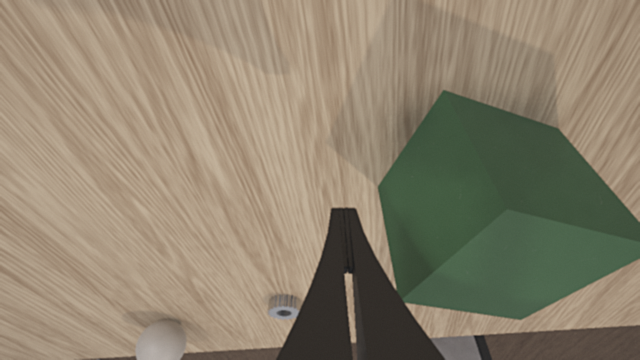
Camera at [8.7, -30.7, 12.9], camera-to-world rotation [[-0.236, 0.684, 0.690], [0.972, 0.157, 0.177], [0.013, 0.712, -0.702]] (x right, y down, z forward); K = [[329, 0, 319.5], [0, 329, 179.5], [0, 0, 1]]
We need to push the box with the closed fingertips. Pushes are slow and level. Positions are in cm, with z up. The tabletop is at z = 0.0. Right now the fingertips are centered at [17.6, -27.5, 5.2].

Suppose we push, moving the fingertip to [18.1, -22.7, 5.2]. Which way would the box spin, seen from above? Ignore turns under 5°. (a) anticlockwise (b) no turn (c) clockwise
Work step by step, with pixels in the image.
The push goes from [343, 210] to [453, 234].
In the image, it goes mostly right.
The center of mass is at [483, 209]. Projected to the push's height, it's at [499, 244].
The push's line passes through the center of mass.
Pushing right, through the center of mass, slides it with almost no turn.
Answer: b
